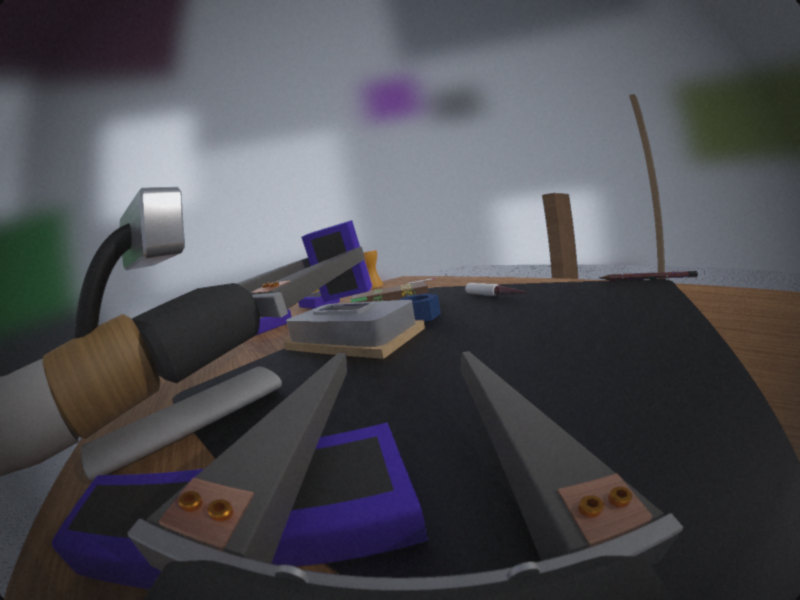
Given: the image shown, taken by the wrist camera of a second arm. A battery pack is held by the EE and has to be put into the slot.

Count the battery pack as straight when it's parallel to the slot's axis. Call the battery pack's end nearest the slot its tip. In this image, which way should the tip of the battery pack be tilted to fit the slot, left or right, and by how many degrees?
Left, 7 degrees

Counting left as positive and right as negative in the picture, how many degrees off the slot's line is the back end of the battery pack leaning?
7°

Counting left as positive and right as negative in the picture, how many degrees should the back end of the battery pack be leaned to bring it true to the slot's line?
-7°

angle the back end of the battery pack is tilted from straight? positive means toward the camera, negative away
+8°

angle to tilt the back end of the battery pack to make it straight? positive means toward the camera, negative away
-8°

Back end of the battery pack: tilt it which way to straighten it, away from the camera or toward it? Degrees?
Away from the camera, 8°

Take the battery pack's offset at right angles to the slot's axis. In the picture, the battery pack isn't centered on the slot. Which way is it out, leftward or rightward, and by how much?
Rightward, 6.7 mm

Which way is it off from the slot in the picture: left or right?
Right

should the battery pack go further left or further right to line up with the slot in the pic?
further left
